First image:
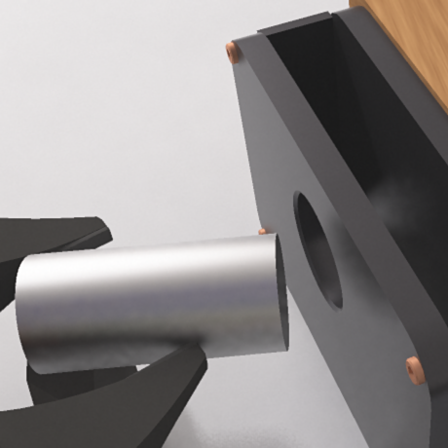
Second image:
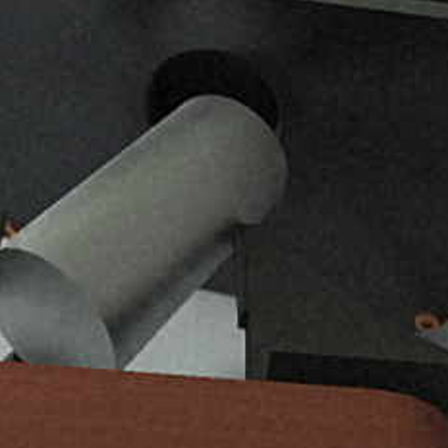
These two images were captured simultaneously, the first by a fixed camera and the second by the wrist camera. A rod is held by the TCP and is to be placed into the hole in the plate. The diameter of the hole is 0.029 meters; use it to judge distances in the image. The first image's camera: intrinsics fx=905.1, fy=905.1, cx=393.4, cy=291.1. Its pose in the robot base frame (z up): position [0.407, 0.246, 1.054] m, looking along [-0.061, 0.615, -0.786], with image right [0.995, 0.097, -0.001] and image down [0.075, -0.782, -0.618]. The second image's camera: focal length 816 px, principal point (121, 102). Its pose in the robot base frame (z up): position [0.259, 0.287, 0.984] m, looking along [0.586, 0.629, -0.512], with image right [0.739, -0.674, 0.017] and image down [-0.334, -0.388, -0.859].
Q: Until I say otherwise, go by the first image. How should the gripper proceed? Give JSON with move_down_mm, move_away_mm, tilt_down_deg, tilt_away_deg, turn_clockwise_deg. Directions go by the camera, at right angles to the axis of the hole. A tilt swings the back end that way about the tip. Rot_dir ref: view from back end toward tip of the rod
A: {"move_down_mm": -6.1, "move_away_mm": 1.4, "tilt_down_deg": 14, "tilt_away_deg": -13, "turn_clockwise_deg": 0}
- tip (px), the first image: (282, 292)
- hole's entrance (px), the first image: (317, 252)
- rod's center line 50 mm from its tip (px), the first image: (64, 312)
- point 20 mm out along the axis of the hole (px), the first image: (236, 280)
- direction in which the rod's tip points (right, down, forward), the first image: [0.99, -0.09, 0.04]
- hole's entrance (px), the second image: (210, 113)
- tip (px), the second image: (225, 156)
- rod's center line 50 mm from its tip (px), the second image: (69, 300)
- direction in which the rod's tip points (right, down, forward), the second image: [0.59, -0.42, 0.69]
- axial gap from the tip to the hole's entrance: 11 mm
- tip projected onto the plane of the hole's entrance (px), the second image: (235, 128)
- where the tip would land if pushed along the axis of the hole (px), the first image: (327, 276)

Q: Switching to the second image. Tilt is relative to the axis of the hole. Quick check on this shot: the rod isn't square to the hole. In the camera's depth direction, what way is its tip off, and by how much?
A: Toward the camera, 5.6°
